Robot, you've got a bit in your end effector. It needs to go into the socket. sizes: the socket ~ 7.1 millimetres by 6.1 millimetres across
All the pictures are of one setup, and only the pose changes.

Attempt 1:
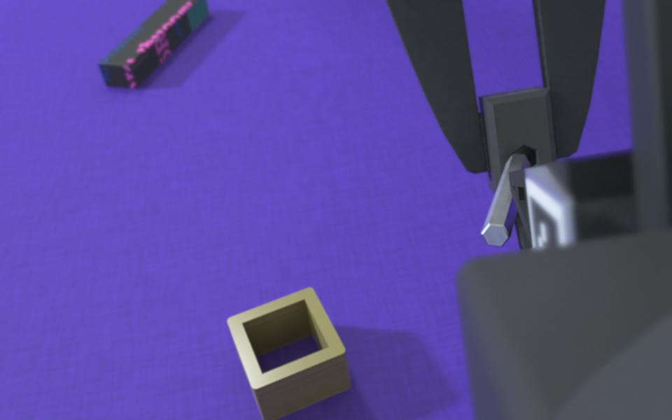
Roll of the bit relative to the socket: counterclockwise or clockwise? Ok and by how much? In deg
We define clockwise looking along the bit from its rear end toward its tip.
Counterclockwise, 20°

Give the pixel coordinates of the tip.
[518, 163]

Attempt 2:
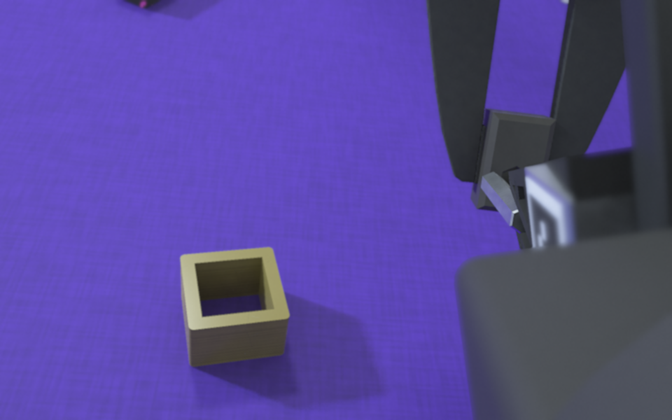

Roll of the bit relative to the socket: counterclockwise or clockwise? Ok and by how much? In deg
0°

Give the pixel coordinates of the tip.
[491, 182]
